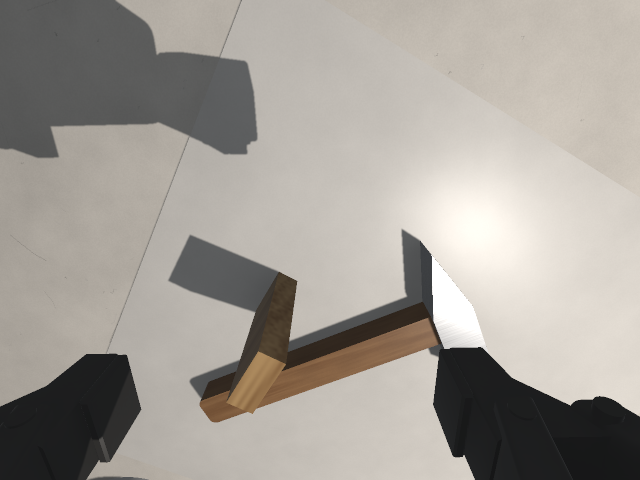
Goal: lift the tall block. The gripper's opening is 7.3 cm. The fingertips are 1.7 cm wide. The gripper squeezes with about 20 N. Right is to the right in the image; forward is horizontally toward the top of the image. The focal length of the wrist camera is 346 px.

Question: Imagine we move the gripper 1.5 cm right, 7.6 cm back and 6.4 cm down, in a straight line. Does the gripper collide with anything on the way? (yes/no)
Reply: yes

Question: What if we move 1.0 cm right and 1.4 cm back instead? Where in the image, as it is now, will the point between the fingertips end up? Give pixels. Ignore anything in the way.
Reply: (325, 423)

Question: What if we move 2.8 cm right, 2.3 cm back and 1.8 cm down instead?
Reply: (383, 395)

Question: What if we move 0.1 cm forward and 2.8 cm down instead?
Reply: (293, 314)

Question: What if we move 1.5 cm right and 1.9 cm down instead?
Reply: (342, 333)
